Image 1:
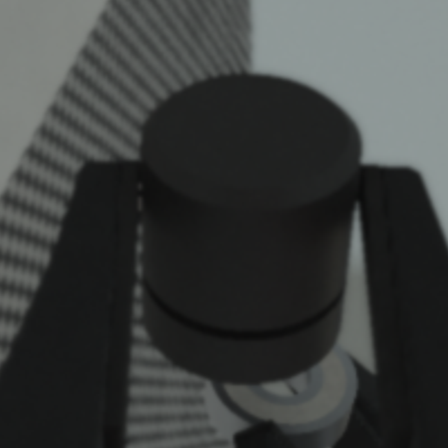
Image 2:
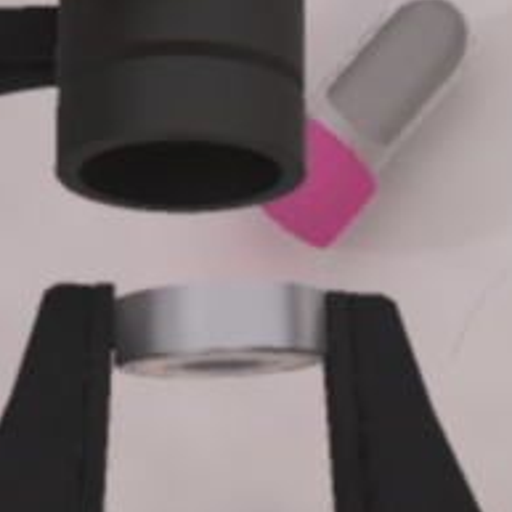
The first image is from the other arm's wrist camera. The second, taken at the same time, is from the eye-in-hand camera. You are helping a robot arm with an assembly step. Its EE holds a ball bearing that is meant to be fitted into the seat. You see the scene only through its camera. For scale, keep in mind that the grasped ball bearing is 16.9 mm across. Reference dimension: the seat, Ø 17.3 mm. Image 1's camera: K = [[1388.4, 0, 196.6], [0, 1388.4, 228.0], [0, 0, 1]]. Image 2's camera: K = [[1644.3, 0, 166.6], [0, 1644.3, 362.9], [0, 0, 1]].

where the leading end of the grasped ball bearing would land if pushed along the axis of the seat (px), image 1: (289, 295)
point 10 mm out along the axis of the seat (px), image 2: (180, 290)
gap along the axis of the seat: 12 mm
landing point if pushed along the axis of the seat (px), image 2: (218, 155)
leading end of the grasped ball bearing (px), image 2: (218, 299)
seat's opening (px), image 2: (180, 175)
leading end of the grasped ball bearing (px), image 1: (282, 373)
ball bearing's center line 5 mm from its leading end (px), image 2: (221, 362)
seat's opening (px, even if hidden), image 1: (241, 311)
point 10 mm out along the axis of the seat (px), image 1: (238, 377)
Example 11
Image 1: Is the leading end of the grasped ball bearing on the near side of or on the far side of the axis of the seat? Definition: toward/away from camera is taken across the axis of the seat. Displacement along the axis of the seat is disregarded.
far side
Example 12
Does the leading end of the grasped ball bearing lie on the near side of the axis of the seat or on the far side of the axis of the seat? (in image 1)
far side
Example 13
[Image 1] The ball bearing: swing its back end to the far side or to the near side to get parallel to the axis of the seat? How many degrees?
near side, 3 degrees
